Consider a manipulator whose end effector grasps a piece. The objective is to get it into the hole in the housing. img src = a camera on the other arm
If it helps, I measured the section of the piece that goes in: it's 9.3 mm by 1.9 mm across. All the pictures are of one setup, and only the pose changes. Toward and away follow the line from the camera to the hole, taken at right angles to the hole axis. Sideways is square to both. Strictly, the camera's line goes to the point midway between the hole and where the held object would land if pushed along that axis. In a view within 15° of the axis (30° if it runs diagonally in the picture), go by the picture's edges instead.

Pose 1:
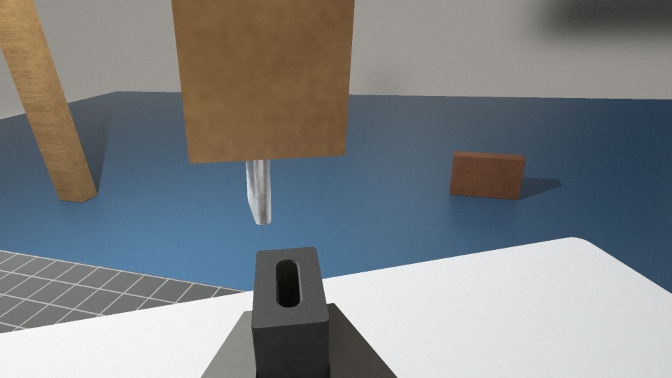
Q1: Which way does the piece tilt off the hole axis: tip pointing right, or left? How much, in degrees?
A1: left, 3 degrees

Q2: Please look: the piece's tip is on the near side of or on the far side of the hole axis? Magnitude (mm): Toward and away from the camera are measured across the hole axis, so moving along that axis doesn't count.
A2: 0 mm

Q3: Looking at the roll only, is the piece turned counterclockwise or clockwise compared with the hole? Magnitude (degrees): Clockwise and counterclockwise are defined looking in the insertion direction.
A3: counterclockwise, 11 degrees

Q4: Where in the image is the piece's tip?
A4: (258, 210)

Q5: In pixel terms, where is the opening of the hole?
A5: (288, 281)

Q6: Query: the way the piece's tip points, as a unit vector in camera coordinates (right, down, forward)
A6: [-0.03, 0.94, 0.35]

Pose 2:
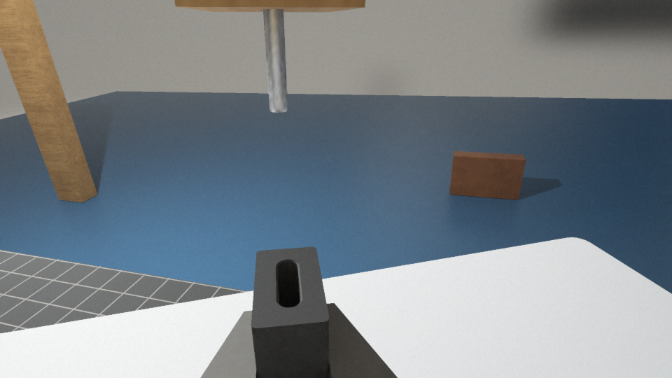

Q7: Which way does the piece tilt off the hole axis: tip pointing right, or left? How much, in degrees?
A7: 0 degrees

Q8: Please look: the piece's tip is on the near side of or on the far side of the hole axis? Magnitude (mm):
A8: 0 mm

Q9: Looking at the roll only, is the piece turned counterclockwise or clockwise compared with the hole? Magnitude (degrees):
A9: 0 degrees

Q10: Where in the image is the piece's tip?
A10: (278, 104)

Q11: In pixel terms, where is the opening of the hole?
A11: (288, 281)

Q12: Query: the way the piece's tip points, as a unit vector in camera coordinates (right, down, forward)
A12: [0.00, 0.91, 0.42]

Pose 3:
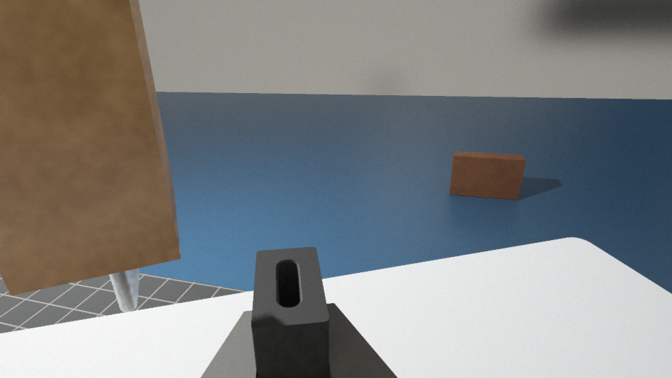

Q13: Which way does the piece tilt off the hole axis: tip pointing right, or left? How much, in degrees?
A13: right, 1 degree

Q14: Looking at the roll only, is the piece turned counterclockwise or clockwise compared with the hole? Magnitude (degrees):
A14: counterclockwise, 15 degrees

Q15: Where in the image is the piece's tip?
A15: (130, 290)

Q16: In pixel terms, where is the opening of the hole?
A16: (288, 281)

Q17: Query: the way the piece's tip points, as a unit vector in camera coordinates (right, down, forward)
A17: [0.01, 0.91, 0.42]

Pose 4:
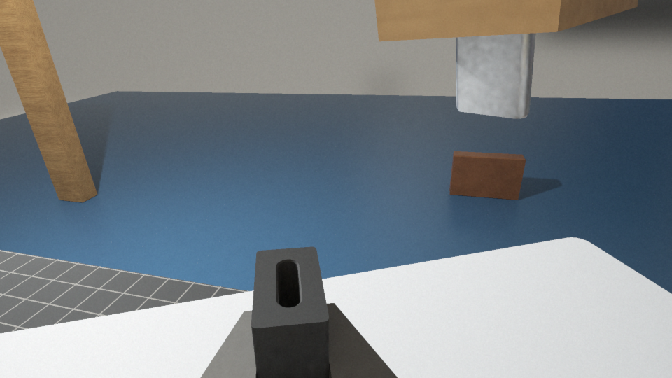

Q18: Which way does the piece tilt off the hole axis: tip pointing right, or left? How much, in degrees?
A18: right, 9 degrees

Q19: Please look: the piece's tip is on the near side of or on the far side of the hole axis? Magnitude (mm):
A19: far side, 6 mm

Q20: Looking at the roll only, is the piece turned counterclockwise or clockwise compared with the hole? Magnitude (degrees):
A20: counterclockwise, 28 degrees

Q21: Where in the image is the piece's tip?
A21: (490, 112)

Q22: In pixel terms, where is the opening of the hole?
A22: (288, 281)

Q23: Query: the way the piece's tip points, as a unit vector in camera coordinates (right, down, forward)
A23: [0.15, 0.89, 0.43]

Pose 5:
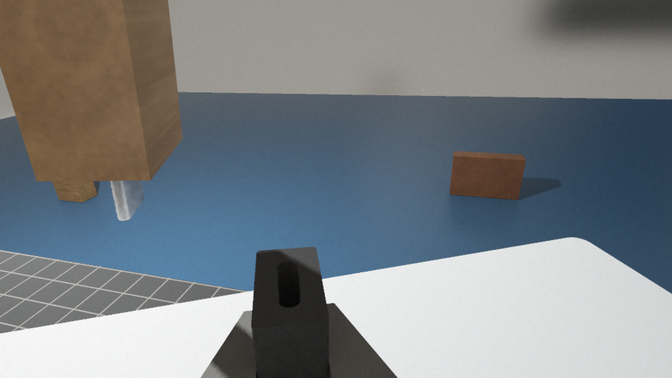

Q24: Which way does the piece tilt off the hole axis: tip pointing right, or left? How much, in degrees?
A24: left, 3 degrees

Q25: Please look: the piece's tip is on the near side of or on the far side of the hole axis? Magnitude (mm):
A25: far side, 25 mm

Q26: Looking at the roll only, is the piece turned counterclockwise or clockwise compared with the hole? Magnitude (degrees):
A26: 0 degrees

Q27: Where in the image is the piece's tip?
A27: (132, 208)

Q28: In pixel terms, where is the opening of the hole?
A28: (288, 281)

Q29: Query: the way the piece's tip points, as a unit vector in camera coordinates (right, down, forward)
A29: [-0.05, 0.91, 0.41]
